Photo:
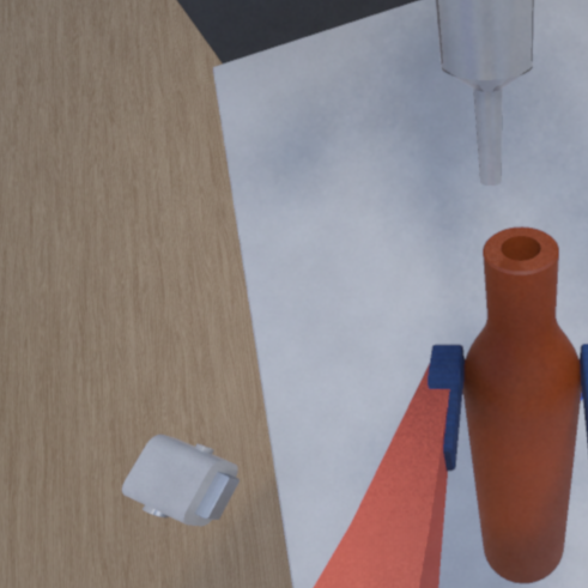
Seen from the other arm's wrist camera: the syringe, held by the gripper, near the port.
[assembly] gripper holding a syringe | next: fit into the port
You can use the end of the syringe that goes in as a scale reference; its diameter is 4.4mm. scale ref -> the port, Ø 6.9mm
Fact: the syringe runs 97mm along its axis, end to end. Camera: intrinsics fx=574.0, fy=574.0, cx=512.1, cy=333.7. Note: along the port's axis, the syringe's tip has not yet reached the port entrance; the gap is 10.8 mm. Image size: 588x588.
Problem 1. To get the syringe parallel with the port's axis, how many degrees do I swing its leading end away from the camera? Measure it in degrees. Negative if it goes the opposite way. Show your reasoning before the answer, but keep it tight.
If it were straight, the syringe would be seen about 59° from end-on
It's seen about 64° from end-on
Its tail end leans 64 - 59 = 5° away from the camera, so its leading end points toward the camera
Final answer: +5
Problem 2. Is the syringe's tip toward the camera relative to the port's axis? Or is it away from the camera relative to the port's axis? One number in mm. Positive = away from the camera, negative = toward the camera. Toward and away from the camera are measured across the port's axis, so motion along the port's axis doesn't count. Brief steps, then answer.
Leading end at (490, 180), port at (520, 248)
Gap along the axis ≈ 10.8 mm
Pushed straight in, it lands at (493, 234)
Its miss has a component of 13.9 px away from the camera
Scale that way ≈ 3.5 px/mm
Offset = 13.9 / 3.5 = 4.0 mm
Final answer: +4.0
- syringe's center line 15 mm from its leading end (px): (487, 85)
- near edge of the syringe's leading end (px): (490, 185)
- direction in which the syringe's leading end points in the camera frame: [0.00, 0.75, 0.66]
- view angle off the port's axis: 52 degrees
